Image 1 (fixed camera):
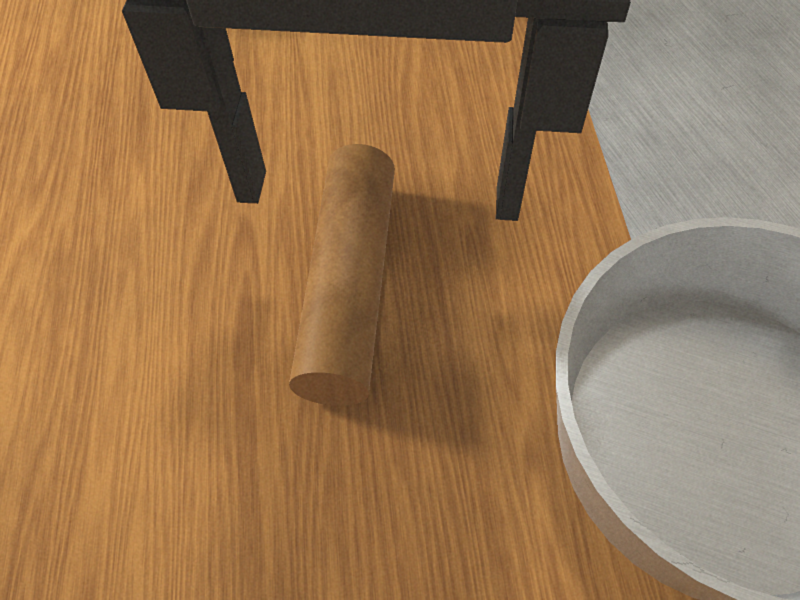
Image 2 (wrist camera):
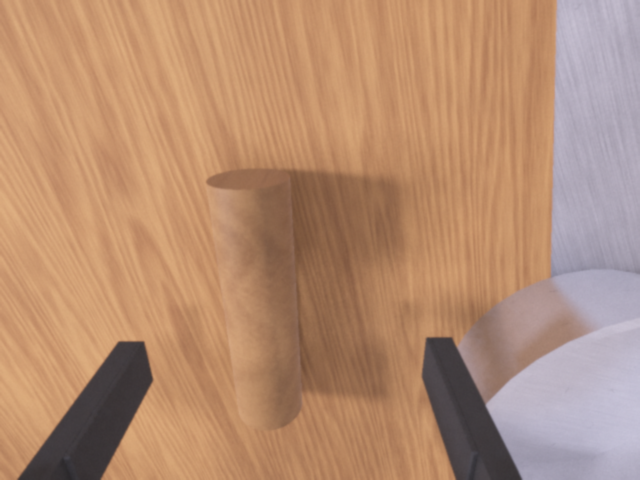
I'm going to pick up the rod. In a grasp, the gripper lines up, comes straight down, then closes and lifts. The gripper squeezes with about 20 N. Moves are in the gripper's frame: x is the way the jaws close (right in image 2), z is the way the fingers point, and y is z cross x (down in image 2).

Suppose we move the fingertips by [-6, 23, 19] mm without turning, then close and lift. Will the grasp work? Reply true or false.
false
